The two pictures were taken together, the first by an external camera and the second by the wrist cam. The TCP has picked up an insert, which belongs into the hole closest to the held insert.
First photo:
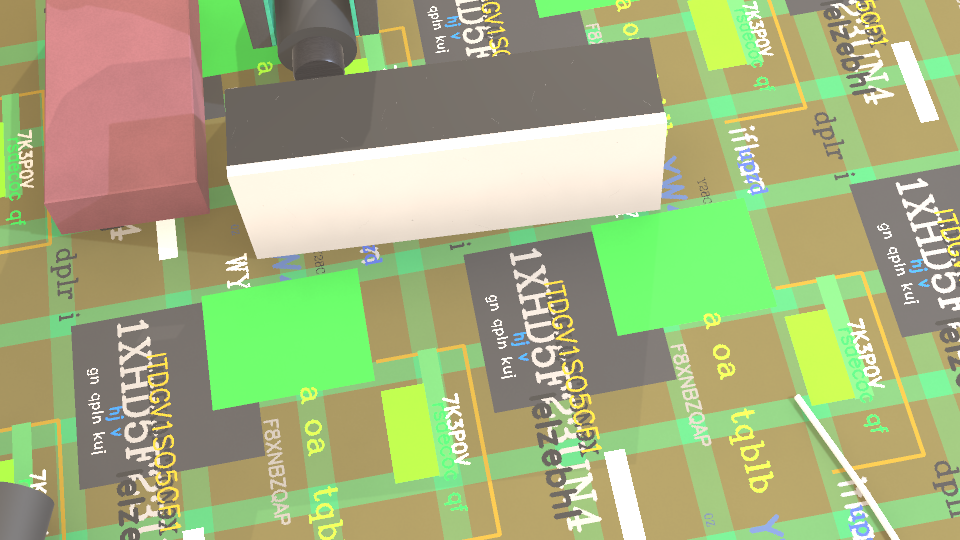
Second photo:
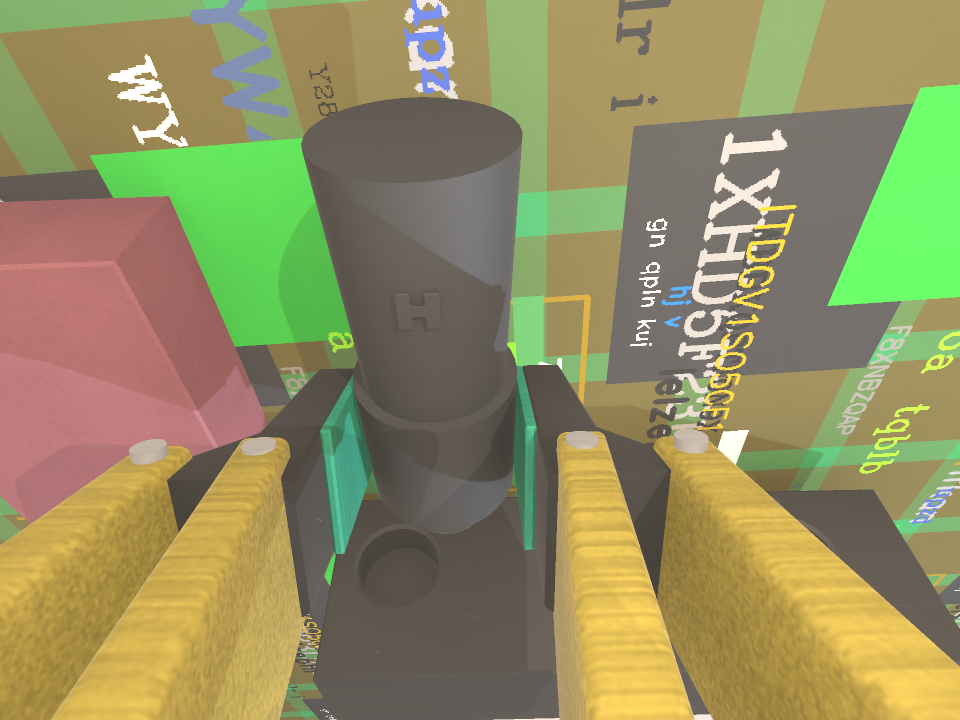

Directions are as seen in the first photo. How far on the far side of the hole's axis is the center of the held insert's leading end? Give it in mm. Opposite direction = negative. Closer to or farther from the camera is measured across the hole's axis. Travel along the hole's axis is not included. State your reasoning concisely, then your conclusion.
The first photo: leading end at [319, 75], hole at [284, 126]
The second photo: leading end at [447, 498], hole at [398, 563]
Let g be the gap along the axis, d the offset away from the first photo's camera, and s the offset to the right in the first photo
s ≈ 14.5 mm
In the first photo it looks 18.9 mm out along the axis: 0.82 g - 0.58 d + 0.01 s = 18.9
In the second photo it looks 11.1 mm out along the axis: 0.48 g + 0.86 d - 0.15 s = 11.1
Solving: g = 24.2 mm, d = 1.9 mm
Answer: 1.9
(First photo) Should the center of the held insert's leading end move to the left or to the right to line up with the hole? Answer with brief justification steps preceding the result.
Leading end at [319, 75], hole at [284, 126]
Gap along the axis ≈ 24.3 mm
Pushed straight in, it lands at [322, 127]
Its miss has a component of 38.5 px to the right
Scale that way ≈ 2.66 px/mm
Offset = 38.5 / 2.66 = 14.5 mm
Answer: left
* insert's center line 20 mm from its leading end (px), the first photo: [316, 34]
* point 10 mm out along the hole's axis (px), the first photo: [283, 104]
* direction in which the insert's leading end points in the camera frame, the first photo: [0.11, 0.87, -0.49]
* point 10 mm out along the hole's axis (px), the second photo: [393, 543]
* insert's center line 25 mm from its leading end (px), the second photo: [441, 430]
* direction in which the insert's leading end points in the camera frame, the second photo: [0.01, 0.73, 0.68]
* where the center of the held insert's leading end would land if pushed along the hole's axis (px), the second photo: [451, 549]
